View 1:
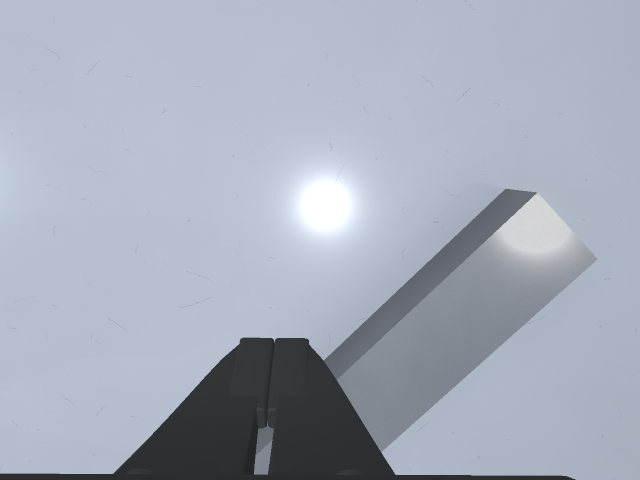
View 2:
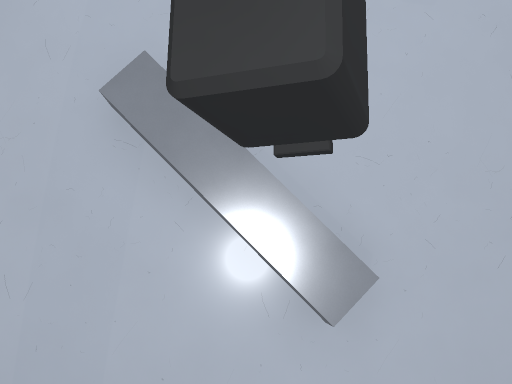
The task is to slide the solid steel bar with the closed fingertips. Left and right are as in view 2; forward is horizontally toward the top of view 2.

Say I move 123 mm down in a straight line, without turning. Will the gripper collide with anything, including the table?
Yes.
